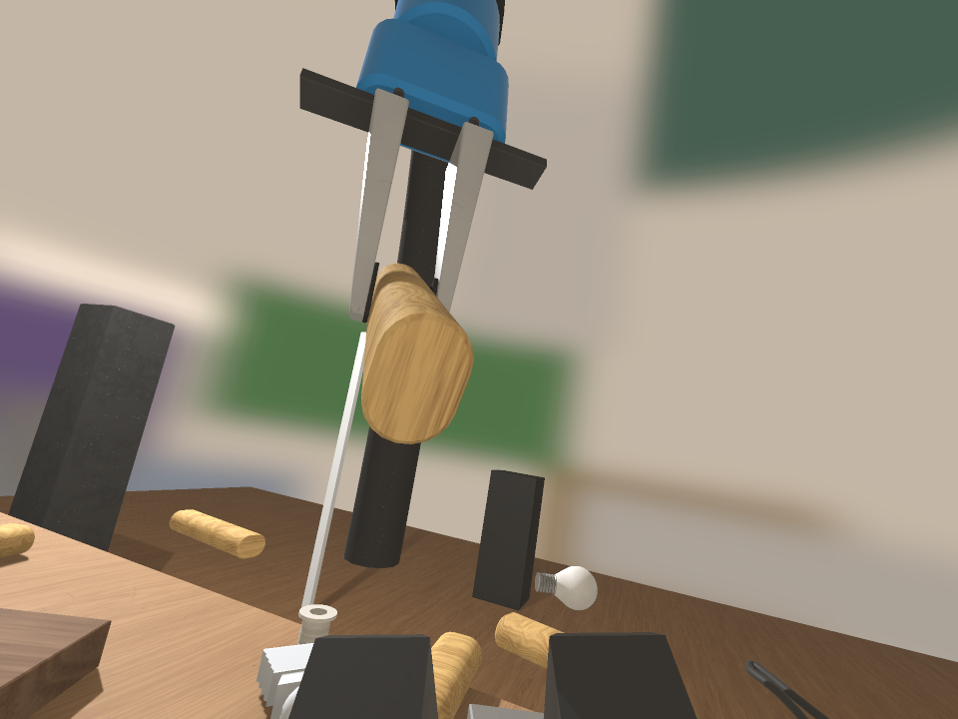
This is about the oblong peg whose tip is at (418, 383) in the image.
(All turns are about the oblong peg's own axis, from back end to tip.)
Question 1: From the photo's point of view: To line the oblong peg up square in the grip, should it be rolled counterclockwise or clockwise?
Counterclockwise
